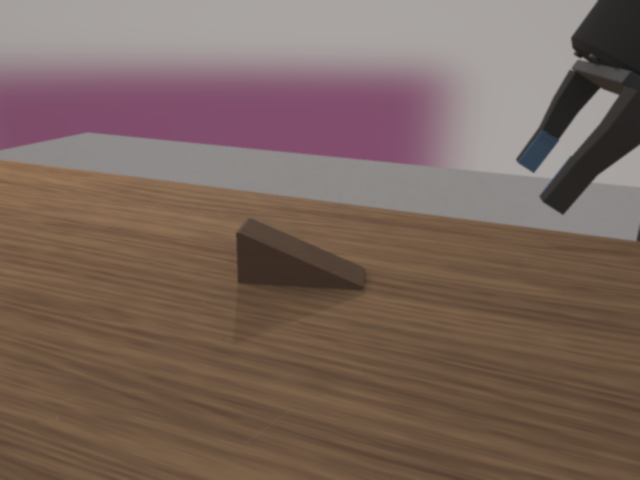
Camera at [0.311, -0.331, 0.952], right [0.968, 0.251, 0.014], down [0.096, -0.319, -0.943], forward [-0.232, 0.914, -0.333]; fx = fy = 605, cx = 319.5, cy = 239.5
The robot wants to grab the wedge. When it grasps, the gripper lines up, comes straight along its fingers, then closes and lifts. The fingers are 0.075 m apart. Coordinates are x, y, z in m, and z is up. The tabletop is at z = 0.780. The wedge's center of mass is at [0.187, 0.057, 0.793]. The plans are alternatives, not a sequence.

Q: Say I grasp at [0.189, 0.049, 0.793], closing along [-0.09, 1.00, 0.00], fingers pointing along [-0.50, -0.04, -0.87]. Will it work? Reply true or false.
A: true

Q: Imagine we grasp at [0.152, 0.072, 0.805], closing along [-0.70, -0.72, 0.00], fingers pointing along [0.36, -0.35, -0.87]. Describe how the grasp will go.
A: It slips out as the fingers close.

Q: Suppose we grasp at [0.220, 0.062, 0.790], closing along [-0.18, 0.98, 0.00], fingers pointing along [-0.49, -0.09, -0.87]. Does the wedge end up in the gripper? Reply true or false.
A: true

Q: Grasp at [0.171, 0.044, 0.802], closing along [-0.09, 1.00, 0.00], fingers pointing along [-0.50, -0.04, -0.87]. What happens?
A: It's held firmly, and lifts cleanly.

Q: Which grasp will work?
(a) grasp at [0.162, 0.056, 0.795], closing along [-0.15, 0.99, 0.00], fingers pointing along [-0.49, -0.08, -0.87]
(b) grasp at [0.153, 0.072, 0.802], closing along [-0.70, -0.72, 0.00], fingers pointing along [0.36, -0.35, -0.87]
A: (a)

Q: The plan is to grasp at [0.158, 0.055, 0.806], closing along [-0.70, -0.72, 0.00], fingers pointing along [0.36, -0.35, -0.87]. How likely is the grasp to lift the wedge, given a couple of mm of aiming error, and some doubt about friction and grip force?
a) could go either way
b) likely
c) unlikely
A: c

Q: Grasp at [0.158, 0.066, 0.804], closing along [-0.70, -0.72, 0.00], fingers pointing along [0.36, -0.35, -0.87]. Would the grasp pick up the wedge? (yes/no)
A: no

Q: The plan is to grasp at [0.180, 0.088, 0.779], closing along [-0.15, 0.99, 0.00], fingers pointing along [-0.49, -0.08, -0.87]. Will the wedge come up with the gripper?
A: No.
